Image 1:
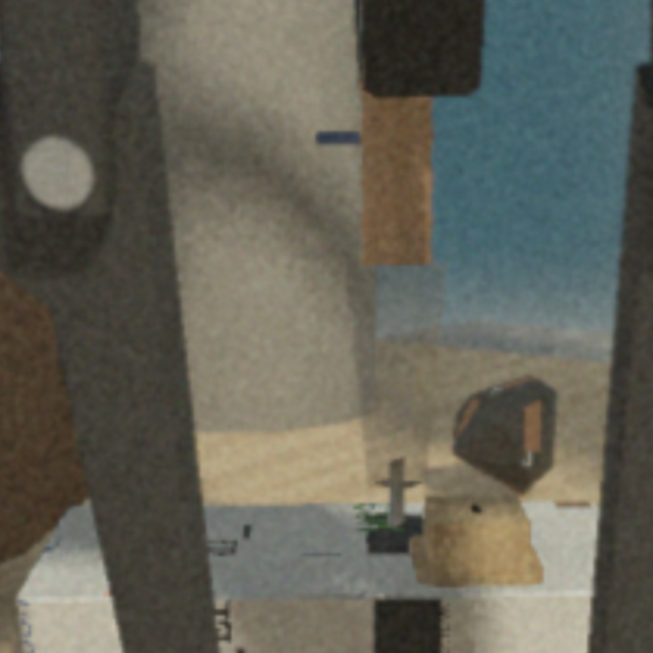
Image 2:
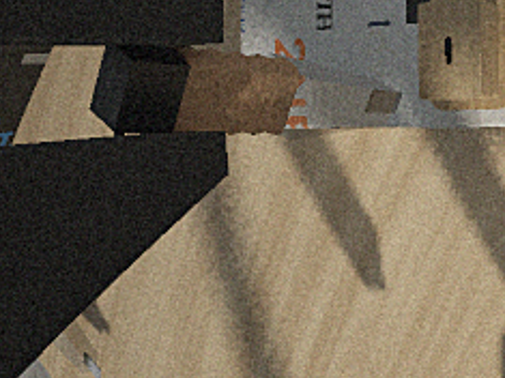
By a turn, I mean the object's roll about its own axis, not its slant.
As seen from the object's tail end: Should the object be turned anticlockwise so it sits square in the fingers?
Yes

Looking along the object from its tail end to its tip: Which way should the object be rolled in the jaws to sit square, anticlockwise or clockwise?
Anticlockwise

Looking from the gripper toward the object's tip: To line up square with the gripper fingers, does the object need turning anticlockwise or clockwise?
Anticlockwise

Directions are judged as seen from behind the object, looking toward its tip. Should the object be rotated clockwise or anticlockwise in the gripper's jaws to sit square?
Anticlockwise
